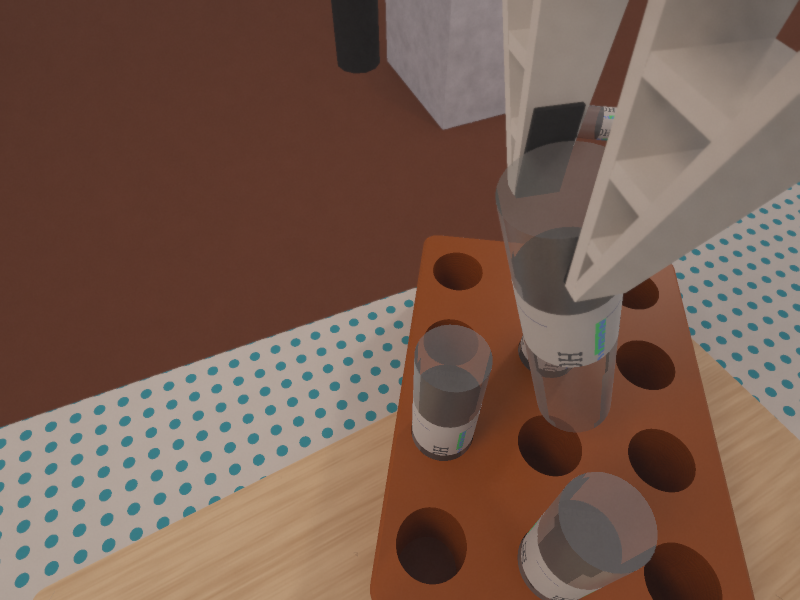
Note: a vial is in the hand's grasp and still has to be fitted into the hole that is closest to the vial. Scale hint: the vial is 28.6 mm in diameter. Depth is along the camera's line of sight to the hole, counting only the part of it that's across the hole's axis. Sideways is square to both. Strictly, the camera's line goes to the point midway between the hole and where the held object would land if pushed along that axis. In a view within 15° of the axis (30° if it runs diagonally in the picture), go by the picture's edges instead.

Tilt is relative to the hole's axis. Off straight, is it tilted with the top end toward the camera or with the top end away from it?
Top toward
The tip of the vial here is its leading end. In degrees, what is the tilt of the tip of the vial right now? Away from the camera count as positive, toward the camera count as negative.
+13°
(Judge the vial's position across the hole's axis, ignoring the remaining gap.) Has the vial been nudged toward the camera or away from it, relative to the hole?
Away from it
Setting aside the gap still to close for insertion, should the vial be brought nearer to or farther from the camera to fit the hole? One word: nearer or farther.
nearer
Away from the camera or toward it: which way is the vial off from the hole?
away
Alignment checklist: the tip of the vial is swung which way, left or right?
right
